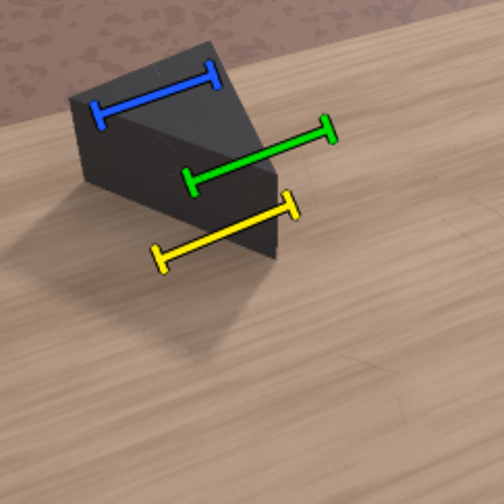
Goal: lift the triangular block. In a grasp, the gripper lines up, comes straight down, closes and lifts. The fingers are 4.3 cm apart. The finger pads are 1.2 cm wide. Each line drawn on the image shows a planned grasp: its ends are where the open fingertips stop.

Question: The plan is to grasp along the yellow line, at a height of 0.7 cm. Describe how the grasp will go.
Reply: It's held firmly, and lifts cleanly.
